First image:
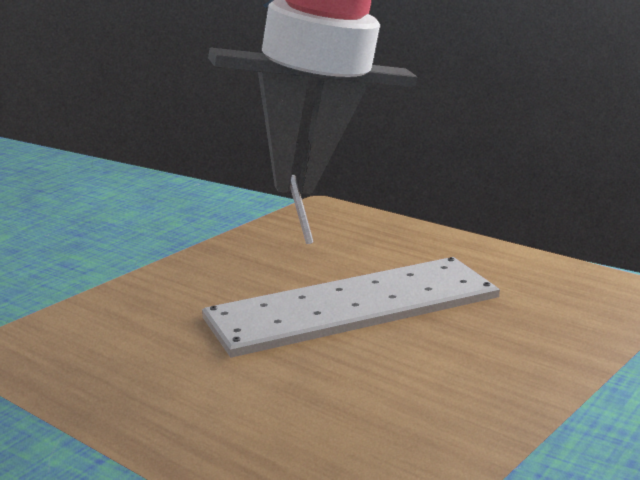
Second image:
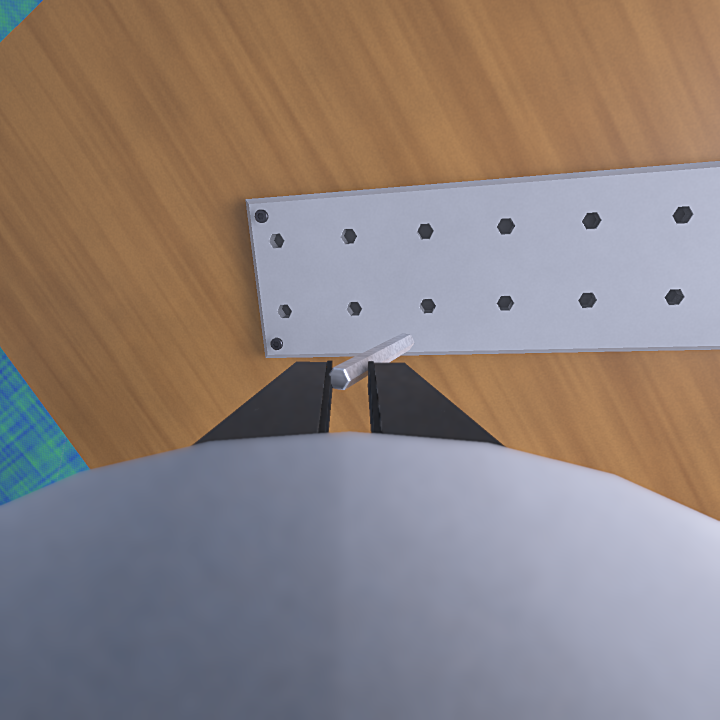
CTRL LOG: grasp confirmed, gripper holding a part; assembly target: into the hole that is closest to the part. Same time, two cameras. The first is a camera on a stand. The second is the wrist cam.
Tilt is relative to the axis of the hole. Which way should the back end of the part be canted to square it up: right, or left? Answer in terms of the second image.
It should be canted right.
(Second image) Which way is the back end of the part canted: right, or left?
It's canted left.
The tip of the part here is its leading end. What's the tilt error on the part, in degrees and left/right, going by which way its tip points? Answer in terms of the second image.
12° right
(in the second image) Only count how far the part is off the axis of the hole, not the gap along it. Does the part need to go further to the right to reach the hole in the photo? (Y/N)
Y
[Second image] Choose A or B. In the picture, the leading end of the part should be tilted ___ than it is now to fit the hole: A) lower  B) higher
B
